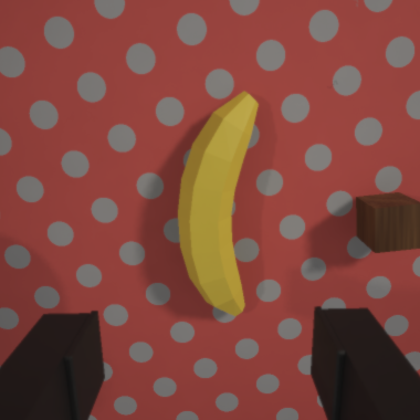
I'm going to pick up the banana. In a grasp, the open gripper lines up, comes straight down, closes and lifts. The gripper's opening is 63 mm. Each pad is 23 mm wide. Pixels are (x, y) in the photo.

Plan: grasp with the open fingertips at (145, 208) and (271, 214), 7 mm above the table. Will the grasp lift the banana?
Yes.
